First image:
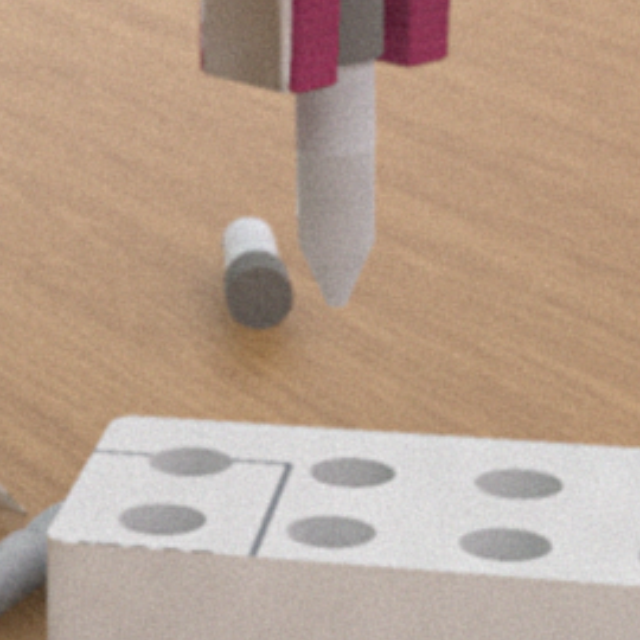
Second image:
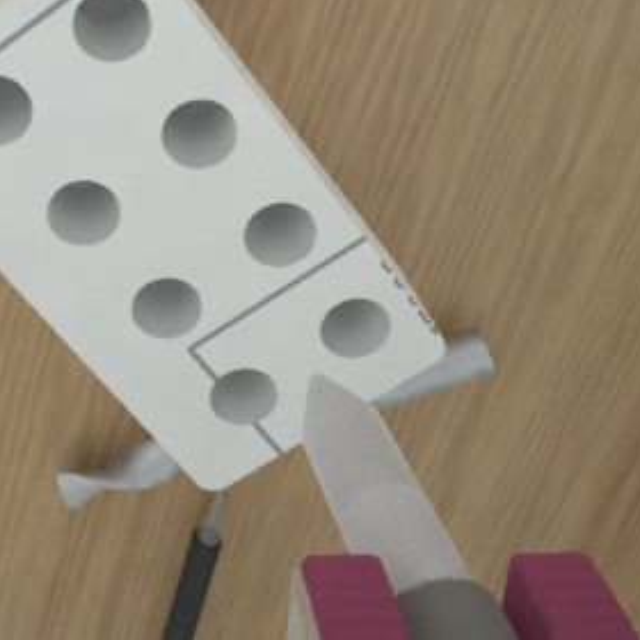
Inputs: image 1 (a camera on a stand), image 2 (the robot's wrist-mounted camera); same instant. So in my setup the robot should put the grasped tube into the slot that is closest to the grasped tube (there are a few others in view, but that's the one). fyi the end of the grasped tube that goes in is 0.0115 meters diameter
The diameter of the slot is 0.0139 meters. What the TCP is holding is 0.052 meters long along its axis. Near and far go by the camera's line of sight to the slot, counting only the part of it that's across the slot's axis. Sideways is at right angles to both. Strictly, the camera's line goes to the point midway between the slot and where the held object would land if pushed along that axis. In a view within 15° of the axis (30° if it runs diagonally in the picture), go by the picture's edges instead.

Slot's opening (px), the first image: [330, 531]
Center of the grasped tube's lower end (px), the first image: [336, 304]
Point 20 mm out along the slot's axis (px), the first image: [335, 410]
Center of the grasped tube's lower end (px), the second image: [317, 380]
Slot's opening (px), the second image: [280, 235]
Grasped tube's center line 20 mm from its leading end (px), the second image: [369, 487]
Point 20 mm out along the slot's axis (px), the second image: [308, 300]
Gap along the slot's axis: 35.7 mm
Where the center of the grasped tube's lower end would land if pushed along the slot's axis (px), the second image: [266, 249]
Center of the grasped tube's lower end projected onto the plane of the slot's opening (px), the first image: [328, 522]
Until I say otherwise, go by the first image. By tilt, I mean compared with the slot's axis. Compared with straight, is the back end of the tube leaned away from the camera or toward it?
Toward the camera
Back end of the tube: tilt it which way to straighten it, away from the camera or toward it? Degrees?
Away from the camera, 3.2°
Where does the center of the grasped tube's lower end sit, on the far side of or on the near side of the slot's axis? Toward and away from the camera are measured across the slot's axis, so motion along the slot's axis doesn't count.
Far side
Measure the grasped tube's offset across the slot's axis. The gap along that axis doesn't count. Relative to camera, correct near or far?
Near
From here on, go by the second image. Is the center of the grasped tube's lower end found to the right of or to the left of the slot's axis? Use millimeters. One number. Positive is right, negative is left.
-3.5
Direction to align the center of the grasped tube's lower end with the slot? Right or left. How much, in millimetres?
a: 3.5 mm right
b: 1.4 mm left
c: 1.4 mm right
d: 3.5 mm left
a
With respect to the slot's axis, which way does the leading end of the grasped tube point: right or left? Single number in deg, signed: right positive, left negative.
-3.8
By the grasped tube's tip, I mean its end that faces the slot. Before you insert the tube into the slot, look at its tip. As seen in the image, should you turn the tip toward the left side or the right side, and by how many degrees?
The right side, 3.8 degrees
